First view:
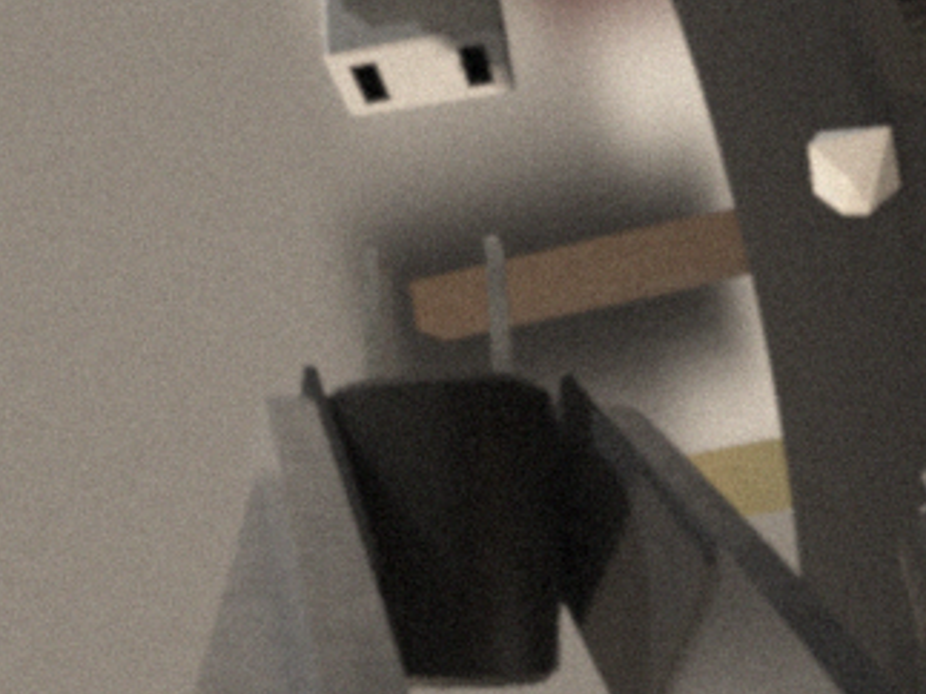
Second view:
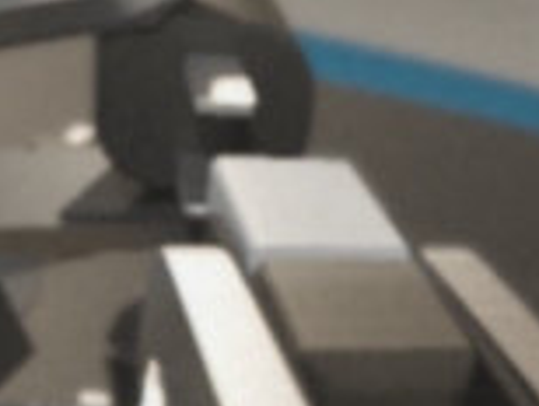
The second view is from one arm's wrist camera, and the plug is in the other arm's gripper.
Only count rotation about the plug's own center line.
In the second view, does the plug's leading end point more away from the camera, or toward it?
toward
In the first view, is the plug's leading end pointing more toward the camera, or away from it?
away
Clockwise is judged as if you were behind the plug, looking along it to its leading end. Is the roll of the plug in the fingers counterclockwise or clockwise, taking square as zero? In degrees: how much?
counterclockwise, 27 degrees
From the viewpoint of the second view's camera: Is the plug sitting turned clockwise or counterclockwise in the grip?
clockwise
